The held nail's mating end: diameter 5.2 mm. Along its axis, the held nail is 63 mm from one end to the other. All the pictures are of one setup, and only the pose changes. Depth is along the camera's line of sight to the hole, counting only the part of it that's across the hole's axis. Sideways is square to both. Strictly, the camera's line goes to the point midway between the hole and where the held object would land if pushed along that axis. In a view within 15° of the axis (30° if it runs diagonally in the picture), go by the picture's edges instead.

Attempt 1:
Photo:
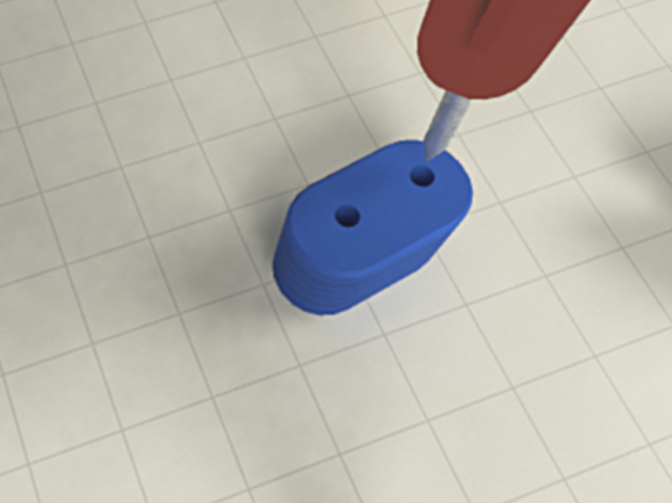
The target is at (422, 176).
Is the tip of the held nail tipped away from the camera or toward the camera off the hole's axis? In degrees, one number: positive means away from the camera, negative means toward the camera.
7

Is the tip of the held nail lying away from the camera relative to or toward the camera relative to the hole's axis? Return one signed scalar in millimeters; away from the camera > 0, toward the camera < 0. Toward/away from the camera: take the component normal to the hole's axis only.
1

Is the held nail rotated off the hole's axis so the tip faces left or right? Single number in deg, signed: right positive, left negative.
3
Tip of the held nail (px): (427, 159)
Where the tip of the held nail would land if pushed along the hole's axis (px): (420, 171)
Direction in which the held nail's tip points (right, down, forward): [0.11, 0.28, 0.95]

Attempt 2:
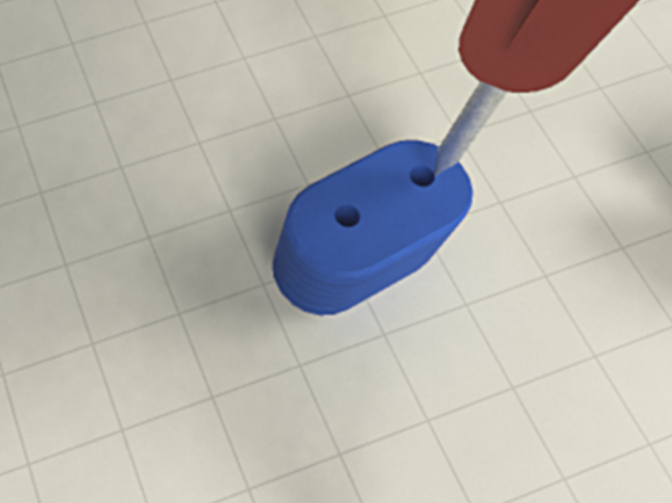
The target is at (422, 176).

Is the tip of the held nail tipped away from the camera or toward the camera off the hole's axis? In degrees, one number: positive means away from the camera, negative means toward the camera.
0

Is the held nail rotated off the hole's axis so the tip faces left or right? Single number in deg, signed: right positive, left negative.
0
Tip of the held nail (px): (435, 173)
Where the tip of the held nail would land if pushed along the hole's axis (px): (433, 177)
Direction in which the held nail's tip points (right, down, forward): [0.01, 0.35, 0.94]

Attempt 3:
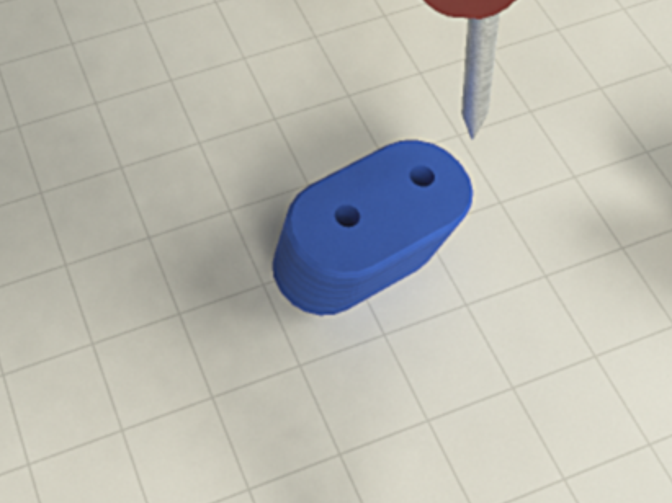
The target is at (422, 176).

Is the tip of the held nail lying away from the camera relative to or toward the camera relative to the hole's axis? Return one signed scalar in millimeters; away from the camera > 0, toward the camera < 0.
8

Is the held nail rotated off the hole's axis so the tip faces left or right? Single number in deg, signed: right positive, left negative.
20
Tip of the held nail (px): (472, 138)
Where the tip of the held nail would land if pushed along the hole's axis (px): (457, 160)
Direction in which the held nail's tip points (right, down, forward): [0.31, 0.48, 0.82]

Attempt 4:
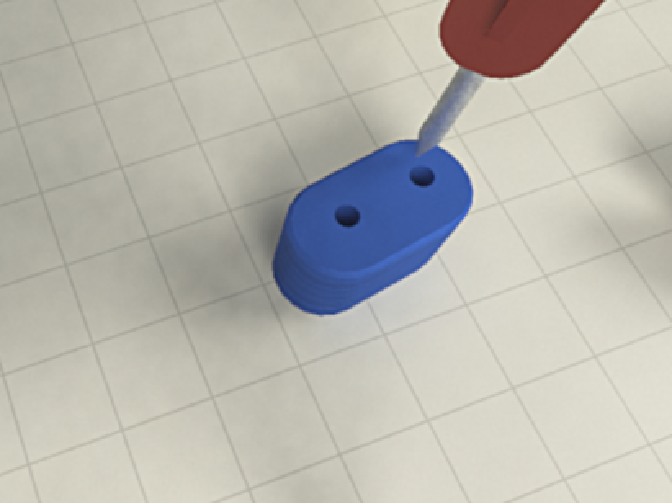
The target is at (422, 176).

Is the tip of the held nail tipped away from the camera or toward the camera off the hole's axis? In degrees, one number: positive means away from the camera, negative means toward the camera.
1

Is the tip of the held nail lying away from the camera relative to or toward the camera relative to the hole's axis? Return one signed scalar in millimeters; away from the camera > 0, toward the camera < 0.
3

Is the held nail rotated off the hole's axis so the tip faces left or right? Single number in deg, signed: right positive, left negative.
-2
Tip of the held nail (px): (416, 155)
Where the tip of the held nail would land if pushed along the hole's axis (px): (414, 159)
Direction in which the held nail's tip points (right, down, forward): [-0.02, 0.31, 0.95]

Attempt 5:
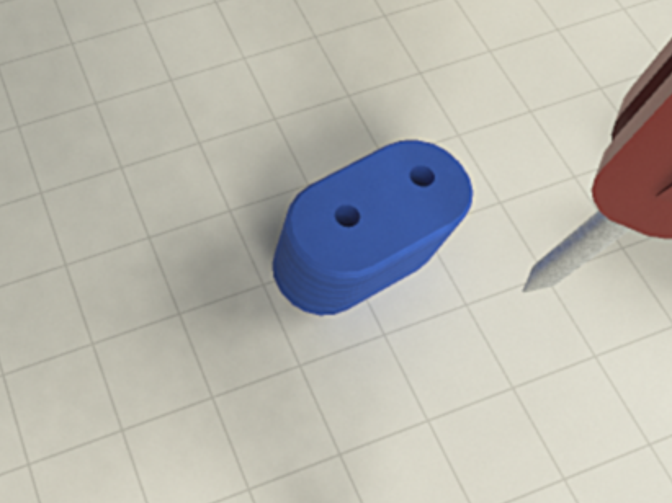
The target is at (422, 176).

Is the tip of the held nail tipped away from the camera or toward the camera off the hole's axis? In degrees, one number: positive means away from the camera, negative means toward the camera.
-1

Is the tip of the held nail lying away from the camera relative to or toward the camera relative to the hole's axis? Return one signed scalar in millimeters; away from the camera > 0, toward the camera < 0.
-15
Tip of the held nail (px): (524, 291)
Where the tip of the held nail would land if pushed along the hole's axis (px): (501, 308)
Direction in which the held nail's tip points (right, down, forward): [0.00, 0.36, 0.93]

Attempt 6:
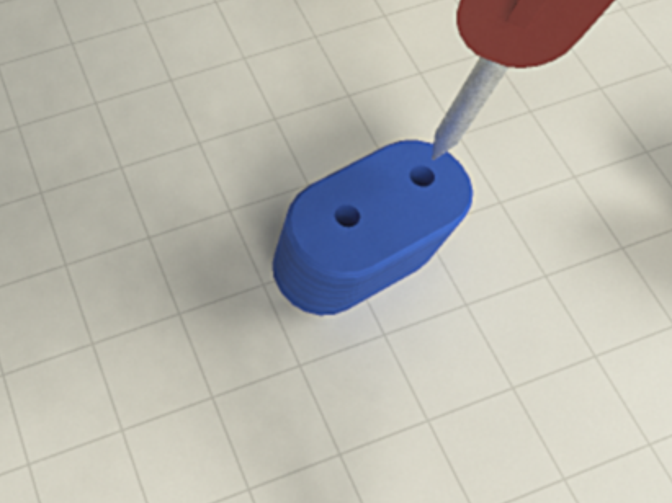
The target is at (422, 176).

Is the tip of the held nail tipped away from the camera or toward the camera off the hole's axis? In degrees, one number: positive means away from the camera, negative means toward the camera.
0

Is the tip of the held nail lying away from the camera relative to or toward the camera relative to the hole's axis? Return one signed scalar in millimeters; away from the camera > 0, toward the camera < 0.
0

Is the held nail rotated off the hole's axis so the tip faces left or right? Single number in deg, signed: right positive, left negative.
0
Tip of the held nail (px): (433, 158)
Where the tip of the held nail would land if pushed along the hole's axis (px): (422, 176)
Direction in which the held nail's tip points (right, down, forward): [0.01, 0.35, 0.94]

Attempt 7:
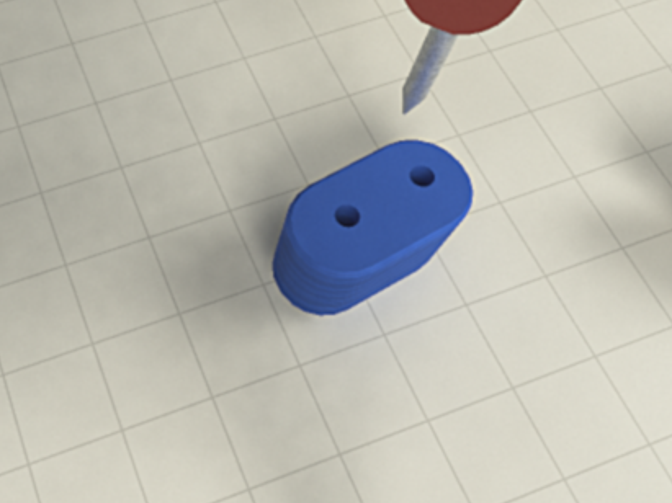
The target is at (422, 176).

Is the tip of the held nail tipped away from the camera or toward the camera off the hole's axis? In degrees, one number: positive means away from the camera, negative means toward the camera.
6

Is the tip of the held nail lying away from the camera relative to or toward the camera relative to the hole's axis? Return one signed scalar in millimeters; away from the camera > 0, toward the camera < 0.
5

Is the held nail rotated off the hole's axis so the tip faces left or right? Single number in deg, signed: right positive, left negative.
0
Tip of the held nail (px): (404, 113)
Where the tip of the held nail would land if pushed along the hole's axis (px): (391, 138)
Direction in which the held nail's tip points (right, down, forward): [0.06, 0.26, 0.96]

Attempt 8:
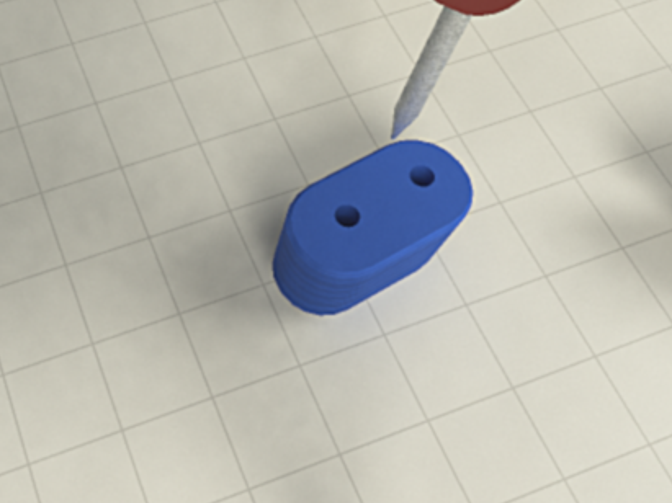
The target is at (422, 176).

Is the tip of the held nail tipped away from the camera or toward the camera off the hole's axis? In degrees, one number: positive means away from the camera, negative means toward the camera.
-11
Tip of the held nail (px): (392, 138)
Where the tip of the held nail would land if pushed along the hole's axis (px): (382, 158)
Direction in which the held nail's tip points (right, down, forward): [-0.09, 0.50, 0.86]
